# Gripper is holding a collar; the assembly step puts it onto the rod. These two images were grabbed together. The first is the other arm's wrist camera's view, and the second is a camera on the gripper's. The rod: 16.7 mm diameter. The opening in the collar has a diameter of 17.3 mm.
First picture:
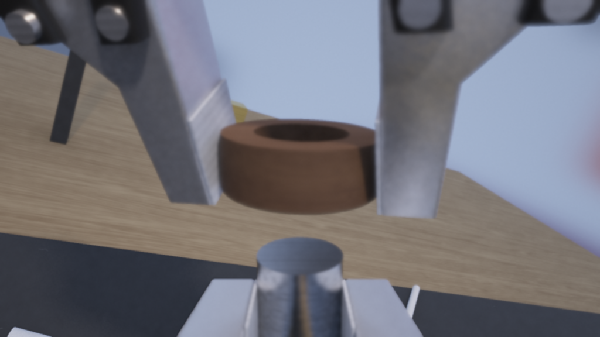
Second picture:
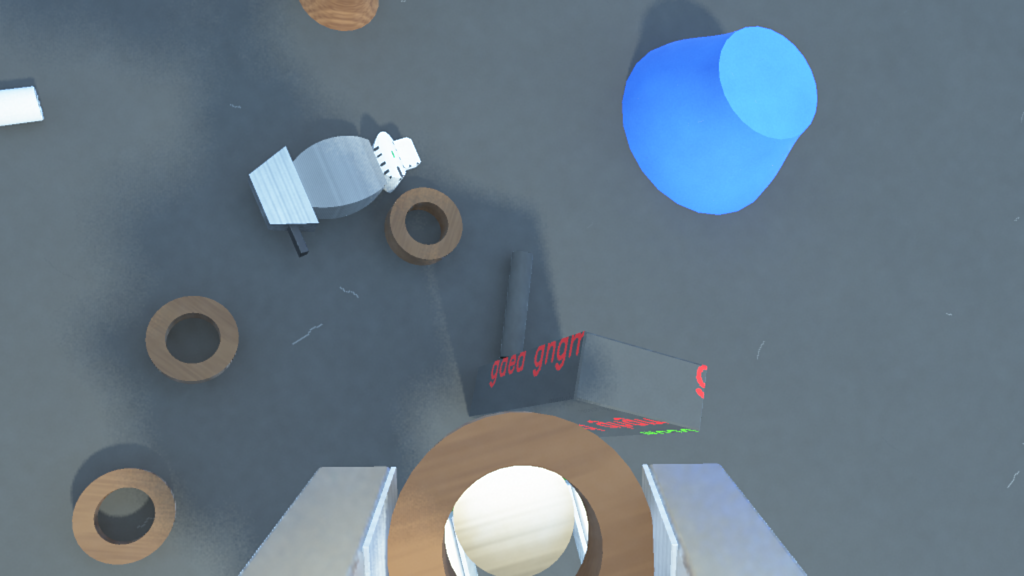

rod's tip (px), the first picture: [300, 254]
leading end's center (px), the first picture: [299, 186]
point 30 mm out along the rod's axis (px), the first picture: [300, 98]
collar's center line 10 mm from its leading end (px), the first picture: [301, 133]
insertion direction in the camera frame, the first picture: [0.00, 0.97, 0.25]
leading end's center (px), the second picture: [517, 532]
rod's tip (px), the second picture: [514, 515]
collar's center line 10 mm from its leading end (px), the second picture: [522, 548]
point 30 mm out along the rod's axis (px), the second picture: [520, 556]
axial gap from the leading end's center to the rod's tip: 14 mm
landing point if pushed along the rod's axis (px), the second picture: [514, 516]
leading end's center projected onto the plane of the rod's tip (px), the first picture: [299, 254]
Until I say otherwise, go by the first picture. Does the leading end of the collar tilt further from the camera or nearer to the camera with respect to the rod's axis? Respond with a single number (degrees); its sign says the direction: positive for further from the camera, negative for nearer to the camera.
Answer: +1
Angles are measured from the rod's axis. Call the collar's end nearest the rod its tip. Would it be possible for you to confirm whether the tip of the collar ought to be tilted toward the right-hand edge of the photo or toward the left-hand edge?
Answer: It ought to be tilted toward the right-hand edge.
